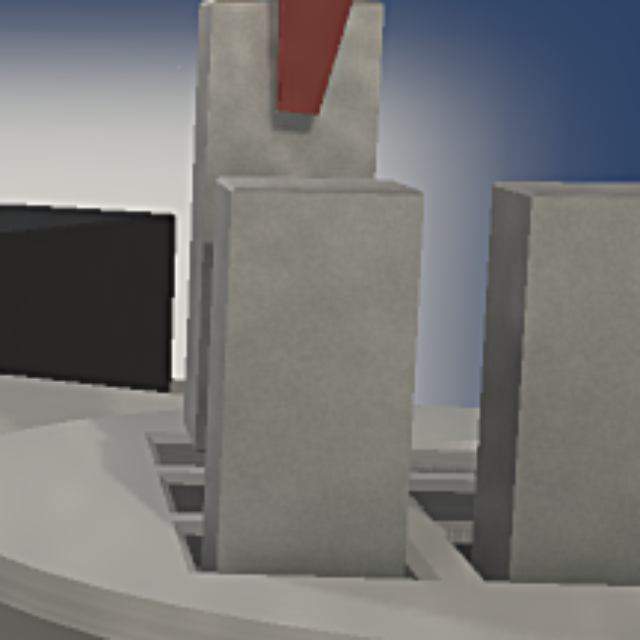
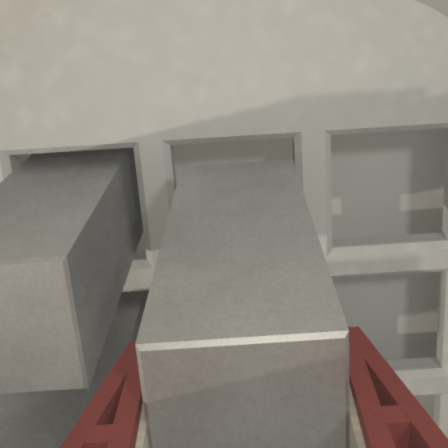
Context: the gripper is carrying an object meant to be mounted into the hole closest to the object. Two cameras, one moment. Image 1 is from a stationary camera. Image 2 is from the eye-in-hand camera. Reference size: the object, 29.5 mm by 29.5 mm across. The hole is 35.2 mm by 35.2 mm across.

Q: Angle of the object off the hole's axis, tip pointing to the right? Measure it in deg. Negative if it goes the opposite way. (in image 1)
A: 0

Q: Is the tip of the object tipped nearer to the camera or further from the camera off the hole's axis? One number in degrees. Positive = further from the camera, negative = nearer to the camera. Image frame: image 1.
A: 0

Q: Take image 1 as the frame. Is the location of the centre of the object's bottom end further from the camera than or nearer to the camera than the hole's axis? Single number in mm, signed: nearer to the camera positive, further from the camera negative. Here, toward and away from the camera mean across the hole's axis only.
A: -1.1

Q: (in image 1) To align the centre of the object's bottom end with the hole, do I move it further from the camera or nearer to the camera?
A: Nearer

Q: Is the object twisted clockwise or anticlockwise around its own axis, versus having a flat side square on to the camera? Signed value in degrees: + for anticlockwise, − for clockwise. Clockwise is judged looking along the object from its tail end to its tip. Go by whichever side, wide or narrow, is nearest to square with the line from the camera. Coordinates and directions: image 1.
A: 6
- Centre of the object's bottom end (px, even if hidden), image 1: [268, 440]
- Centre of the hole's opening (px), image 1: [269, 494]
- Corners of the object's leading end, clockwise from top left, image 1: [187, 426], [335, 430], [356, 456], [198, 452]
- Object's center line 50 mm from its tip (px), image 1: [280, 169]
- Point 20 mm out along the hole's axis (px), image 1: [274, 387]
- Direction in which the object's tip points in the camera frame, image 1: [-0.01, 0.99, 0.15]
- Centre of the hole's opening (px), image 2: [236, 201]
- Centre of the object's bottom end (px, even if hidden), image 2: [240, 213]
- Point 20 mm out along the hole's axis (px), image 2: [236, 230]
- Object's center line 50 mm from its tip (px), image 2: [244, 313]
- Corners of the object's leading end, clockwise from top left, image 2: [184, 167], [289, 161], [293, 256], [193, 262]
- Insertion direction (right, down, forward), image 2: [-0.03, -0.30, 0.95]
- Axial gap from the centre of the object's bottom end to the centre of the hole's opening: 9.9 mm
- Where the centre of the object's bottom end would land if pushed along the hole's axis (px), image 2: [239, 199]
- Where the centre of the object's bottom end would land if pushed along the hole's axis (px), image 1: [266, 493]

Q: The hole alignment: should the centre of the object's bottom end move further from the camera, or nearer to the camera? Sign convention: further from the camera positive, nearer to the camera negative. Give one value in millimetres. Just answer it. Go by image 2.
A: 0.5

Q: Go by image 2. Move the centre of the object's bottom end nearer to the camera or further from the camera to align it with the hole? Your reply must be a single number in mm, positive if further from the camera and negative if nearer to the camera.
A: 0.5
